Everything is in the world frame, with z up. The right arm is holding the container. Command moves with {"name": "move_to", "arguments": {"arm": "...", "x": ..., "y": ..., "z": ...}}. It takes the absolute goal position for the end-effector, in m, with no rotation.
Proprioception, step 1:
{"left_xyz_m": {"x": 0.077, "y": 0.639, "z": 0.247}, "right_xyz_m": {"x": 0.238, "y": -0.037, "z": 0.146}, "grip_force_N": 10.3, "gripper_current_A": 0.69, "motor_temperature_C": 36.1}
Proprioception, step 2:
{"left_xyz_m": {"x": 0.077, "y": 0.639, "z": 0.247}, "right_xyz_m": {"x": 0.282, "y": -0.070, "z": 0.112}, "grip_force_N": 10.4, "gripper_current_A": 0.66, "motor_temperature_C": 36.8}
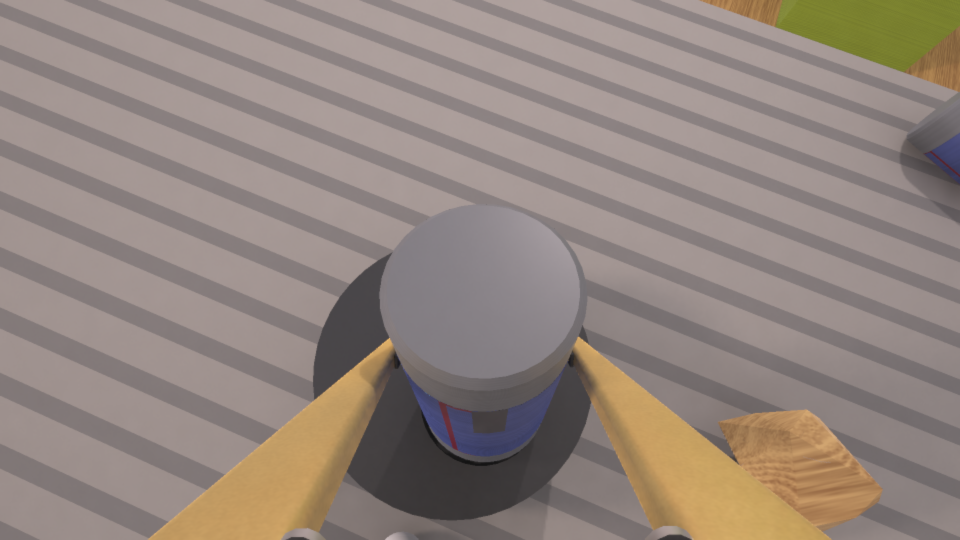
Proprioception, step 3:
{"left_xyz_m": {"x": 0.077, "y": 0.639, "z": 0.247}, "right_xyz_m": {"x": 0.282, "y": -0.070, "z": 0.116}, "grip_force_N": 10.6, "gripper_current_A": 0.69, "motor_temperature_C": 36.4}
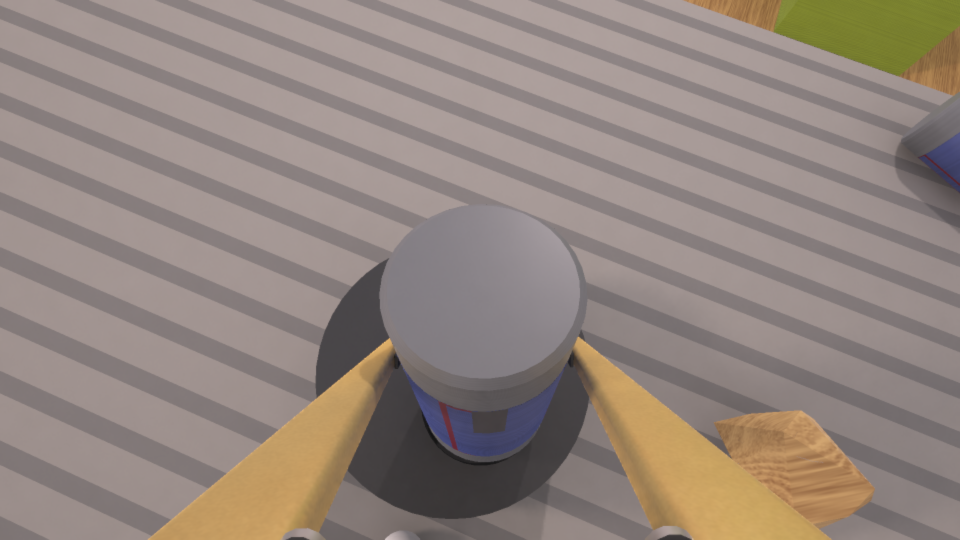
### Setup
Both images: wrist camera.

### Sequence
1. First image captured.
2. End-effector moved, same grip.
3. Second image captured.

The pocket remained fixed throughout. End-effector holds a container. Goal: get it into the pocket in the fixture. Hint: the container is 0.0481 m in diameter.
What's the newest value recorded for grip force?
10.6 N
